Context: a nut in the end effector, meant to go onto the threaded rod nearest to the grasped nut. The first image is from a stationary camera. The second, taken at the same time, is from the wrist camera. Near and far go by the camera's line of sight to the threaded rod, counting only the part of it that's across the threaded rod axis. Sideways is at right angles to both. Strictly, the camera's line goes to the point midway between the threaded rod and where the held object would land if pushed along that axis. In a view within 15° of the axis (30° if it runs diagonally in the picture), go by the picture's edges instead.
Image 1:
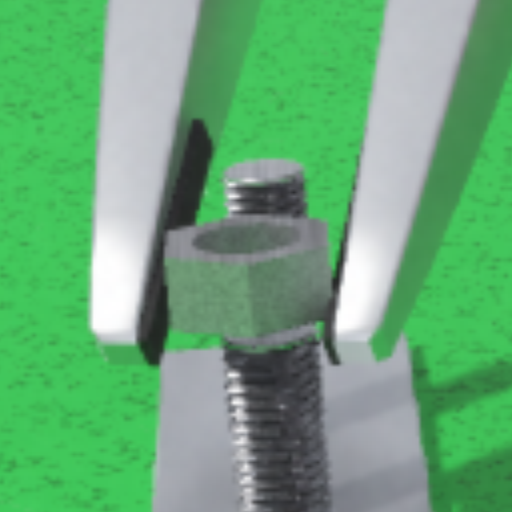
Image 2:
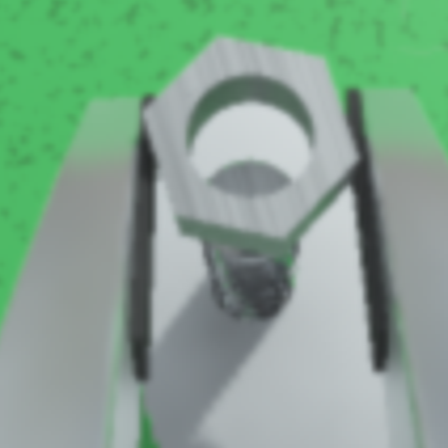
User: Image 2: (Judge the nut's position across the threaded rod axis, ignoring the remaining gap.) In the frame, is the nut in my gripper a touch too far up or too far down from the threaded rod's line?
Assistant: up
